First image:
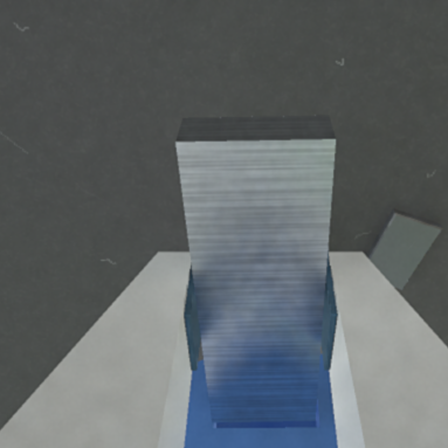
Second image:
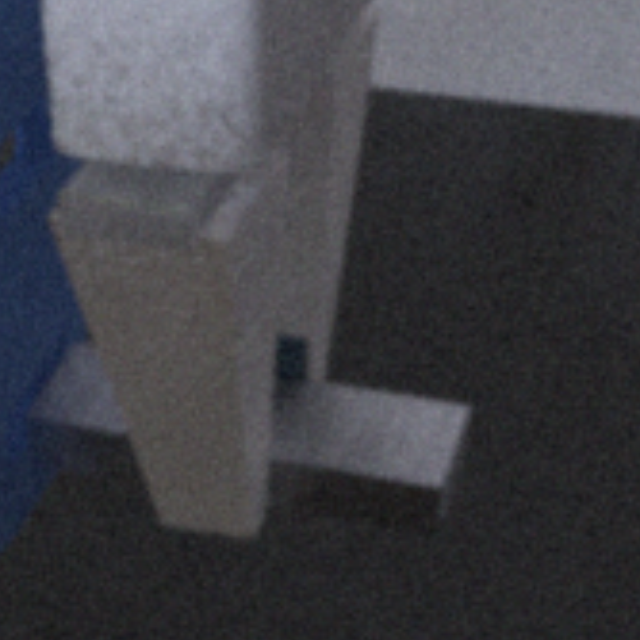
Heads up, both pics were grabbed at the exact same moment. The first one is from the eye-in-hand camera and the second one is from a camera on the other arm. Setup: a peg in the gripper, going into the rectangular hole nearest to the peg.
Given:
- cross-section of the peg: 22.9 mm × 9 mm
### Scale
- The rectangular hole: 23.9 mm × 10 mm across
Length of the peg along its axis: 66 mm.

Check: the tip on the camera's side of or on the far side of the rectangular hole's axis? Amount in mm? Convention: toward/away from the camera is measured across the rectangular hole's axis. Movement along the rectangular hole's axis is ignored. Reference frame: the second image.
0 mm
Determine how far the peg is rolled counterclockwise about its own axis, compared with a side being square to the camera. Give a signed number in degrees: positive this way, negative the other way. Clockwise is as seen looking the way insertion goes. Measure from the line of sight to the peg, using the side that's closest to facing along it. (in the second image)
+35
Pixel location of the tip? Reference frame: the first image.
(263, 405)
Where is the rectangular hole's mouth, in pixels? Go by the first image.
(266, 409)
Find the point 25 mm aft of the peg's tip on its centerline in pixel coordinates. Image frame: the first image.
(261, 325)
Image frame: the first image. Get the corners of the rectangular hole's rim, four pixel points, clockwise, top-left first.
(216, 393), (316, 392), (320, 427), (213, 428)
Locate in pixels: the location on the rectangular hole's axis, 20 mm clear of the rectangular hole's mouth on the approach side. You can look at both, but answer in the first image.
(267, 348)
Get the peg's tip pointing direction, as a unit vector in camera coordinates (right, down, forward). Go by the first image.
[0.01, 0.78, 0.63]
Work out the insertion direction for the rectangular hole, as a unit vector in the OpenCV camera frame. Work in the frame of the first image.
[-0.01, 0.79, 0.62]
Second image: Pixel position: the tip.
(52, 402)
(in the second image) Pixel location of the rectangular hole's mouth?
(36, 405)
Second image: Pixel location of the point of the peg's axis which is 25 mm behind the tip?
(201, 427)
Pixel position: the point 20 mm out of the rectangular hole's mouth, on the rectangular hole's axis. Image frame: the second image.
(155, 428)
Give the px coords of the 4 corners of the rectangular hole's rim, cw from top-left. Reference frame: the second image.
(62, 341), (64, 392), (9, 471), (6, 418)
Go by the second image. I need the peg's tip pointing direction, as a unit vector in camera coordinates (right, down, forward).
[-0.97, -0.17, 0.17]
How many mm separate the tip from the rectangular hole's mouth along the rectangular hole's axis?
2 mm
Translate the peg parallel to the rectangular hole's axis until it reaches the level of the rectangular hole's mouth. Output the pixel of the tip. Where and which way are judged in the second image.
(38, 399)
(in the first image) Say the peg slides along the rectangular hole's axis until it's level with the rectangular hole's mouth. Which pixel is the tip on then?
(263, 411)
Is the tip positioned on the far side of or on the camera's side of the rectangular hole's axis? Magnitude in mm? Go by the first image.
1 mm to the camera's side
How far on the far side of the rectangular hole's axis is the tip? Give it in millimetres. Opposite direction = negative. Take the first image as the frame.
-1
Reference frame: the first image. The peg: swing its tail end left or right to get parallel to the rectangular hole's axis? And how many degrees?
1 deg right
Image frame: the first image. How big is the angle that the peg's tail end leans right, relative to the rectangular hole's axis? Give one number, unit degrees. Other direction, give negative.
-1
